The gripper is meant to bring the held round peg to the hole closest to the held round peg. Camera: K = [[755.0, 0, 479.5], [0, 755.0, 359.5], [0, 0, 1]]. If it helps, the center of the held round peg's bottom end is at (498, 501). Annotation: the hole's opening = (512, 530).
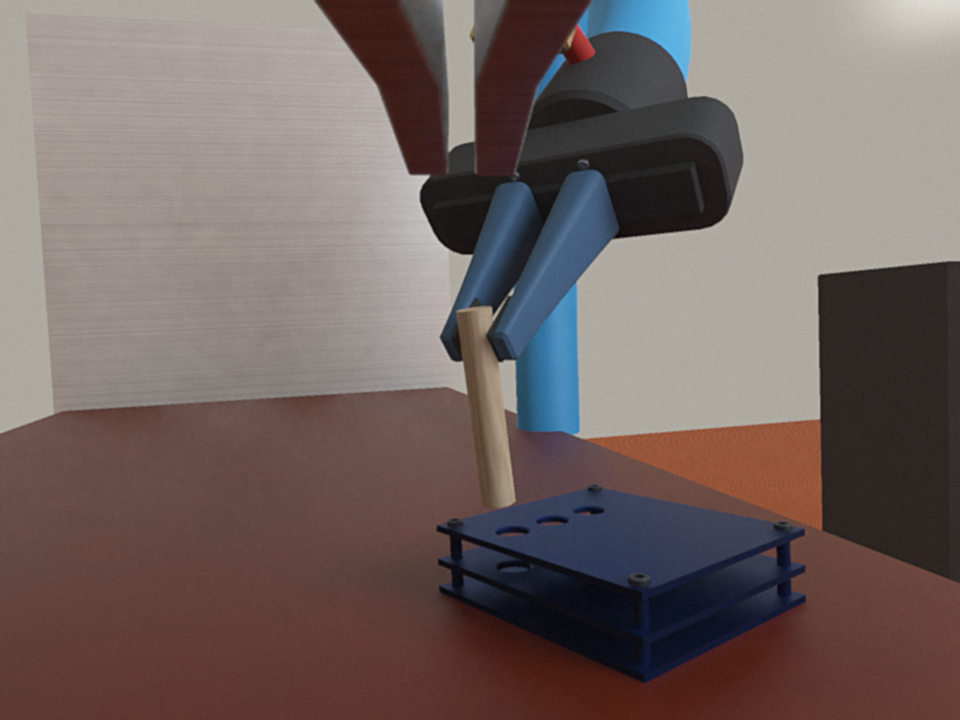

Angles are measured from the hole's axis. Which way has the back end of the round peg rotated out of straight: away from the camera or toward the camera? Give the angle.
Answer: Toward the camera, 7°
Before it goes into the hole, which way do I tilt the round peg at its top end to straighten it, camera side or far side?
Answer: Far side
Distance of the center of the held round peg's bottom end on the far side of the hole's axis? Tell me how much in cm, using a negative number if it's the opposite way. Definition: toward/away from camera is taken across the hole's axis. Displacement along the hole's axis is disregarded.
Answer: -0.11
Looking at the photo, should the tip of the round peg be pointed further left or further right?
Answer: It should be pointed further left.
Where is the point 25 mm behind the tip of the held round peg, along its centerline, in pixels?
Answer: (490, 439)
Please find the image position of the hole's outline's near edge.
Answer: (512, 535)
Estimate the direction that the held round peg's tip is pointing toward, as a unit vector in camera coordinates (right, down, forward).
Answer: [0.12, 0.98, 0.16]
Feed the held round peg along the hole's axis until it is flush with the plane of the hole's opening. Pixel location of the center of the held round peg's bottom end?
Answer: (499, 532)
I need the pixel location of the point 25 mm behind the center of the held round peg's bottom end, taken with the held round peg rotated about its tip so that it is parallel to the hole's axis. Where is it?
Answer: (495, 437)
